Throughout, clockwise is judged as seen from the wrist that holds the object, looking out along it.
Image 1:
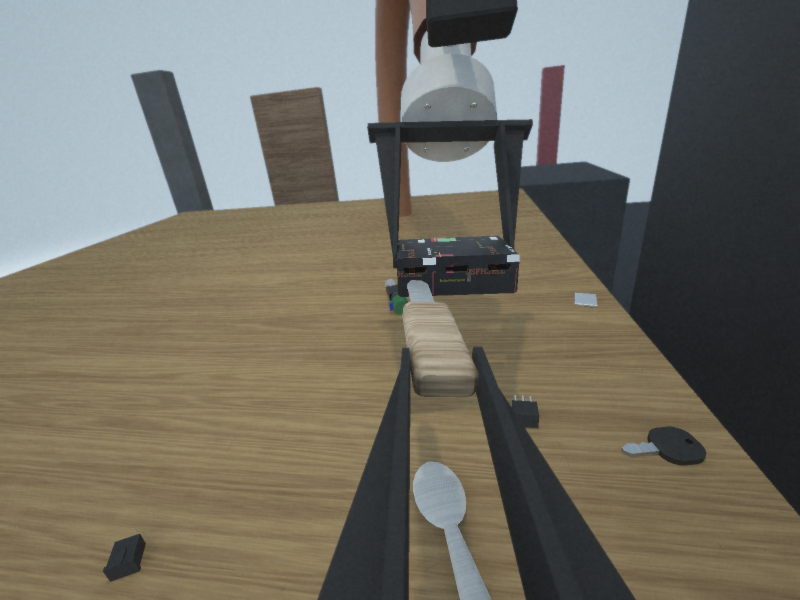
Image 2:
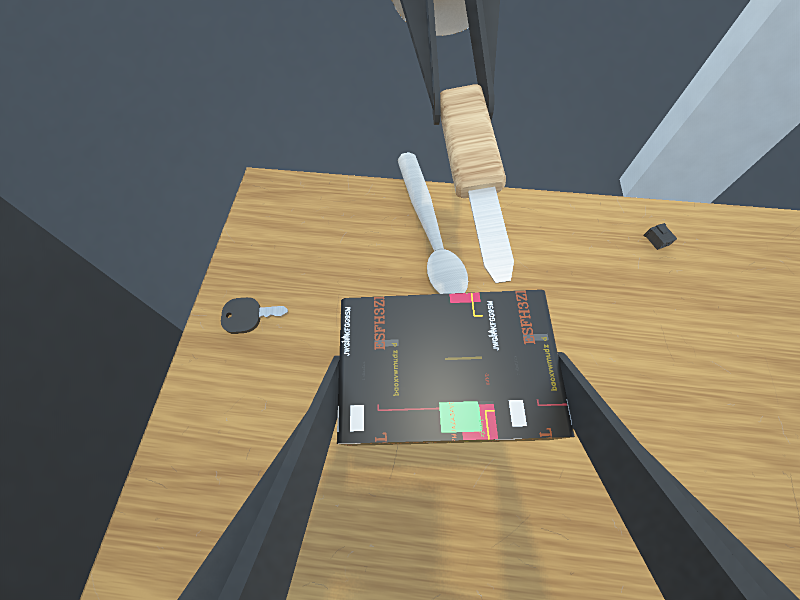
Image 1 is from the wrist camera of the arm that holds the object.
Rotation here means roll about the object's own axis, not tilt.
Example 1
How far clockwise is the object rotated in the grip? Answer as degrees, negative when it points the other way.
+5
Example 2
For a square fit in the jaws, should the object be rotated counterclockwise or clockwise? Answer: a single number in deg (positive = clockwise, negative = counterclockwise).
-5
